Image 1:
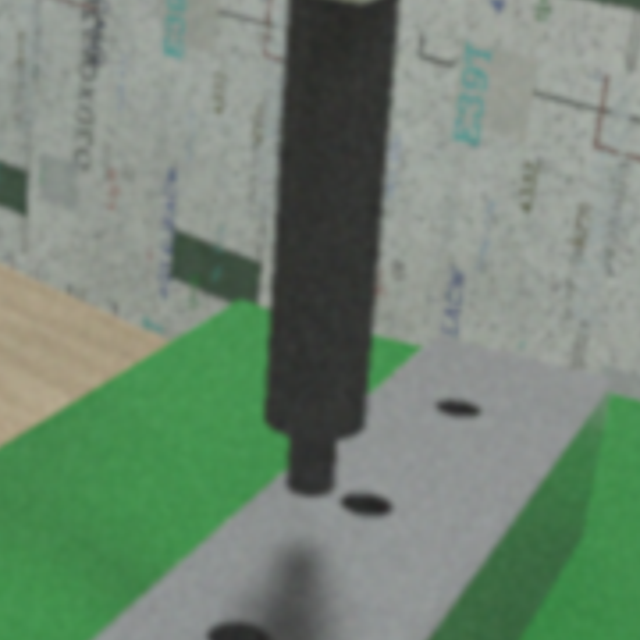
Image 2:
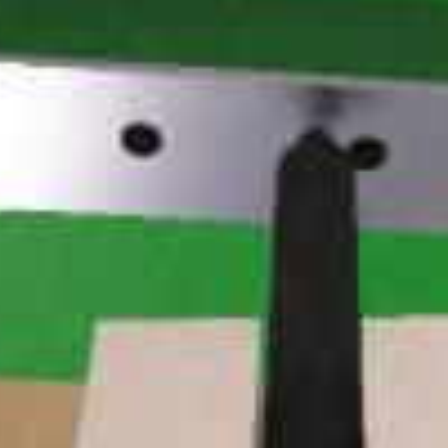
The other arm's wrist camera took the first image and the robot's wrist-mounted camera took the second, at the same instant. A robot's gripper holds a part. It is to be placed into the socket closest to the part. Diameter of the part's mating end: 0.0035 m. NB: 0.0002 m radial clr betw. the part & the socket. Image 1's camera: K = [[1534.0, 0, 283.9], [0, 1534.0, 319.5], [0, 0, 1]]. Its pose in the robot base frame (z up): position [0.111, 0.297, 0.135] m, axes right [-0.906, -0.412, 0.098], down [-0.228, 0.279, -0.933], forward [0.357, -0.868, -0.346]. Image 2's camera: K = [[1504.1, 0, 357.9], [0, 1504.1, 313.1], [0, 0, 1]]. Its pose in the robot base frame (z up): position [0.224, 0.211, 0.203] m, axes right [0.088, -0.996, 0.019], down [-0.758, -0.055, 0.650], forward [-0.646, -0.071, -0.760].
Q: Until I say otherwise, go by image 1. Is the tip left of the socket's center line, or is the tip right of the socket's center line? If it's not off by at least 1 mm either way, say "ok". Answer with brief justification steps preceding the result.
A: Tip at [309, 487], socket at [366, 504]
Gap along the axis ≈ 2.7 mm
Pushed straight in, it lands at [305, 521]
Its miss has a component of 58.1 px left
Scale that way ≈ 13.86 px/mm
Offset = 58.1 / 13.86 = 4.2 mm
Answer: left
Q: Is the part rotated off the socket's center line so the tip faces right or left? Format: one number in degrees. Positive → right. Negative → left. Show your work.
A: Tip at [309, 487]
30 mm back along its center line: [339, 63]
If it were straight, that would be at [358, 66]
The difference has a component of 19.7 px left
At about 15.65 px/mm, that's 19.7 / 15.65 = 1.3 mm
Its tail end leans asin(1.3 / 30) = 2° that way, so its tip points right
Answer: 2
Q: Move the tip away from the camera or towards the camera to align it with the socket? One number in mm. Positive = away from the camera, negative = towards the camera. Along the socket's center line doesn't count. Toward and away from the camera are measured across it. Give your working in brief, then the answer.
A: Image 1: tip at [309, 487], socket at [366, 504]
Image 2: tip at [316, 143], socket at [366, 154]
Let g be the gap along the axis, d the offset away from image 1's camera, and s the offset to the right in image 1
s ≈ -4.2 mm
In image 1 it looks 0.7 mm out along the axis: 0.89 g + 0.45 d + 0.01 s = 0.7
In image 2 it looks -4.6 mm across the axis (right is positive): 0.98 d + 0.21 s = -4.6
Solving: g = 2.8 mm, d = -3.8 mm
Answer: 3.8
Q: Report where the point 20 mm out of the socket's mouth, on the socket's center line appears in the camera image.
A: [400, 245]
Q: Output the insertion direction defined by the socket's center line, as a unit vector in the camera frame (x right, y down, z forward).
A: [-0.10, 0.93, 0.35]
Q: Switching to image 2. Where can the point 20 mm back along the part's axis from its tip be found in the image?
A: [315, 271]
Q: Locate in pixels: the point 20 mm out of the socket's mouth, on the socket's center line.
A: [371, 287]
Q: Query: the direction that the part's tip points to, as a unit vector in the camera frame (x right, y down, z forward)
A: [-0.02, -0.62, 0.79]
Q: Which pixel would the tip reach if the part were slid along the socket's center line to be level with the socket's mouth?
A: [316, 127]
